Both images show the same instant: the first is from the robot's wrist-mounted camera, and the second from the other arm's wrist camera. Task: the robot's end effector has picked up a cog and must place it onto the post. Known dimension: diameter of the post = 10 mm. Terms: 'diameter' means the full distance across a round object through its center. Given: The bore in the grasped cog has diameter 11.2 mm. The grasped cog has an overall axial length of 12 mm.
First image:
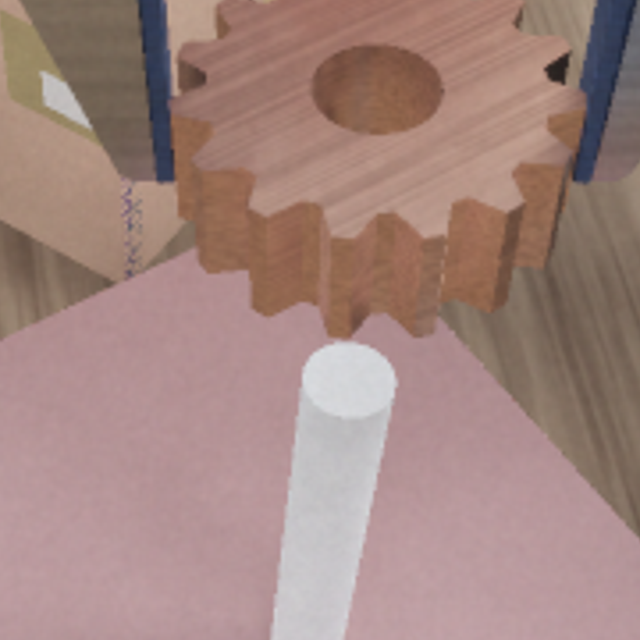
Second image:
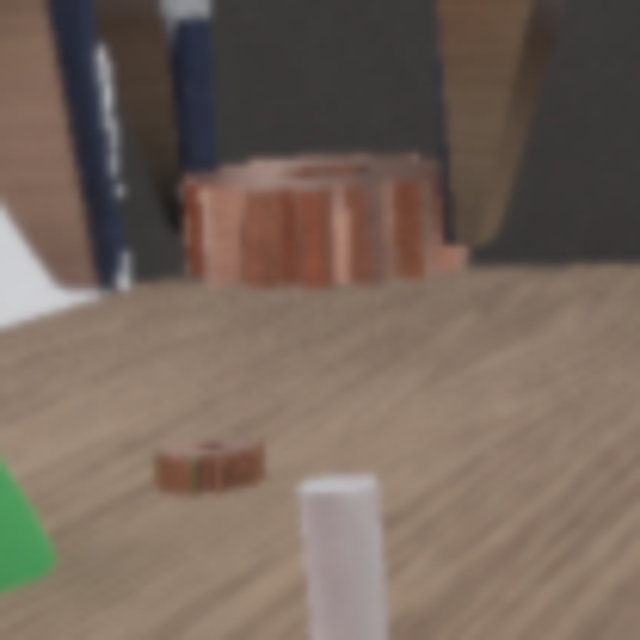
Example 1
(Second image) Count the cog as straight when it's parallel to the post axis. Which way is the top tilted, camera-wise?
Toward the camera.
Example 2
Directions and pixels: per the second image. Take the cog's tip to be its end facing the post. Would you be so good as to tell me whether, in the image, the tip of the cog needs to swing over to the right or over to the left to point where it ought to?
It needs to swing 2° over to the right.
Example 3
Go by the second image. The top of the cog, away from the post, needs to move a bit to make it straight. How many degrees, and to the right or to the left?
2° to the left
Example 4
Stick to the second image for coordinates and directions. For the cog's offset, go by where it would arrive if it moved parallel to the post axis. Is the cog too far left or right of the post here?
right
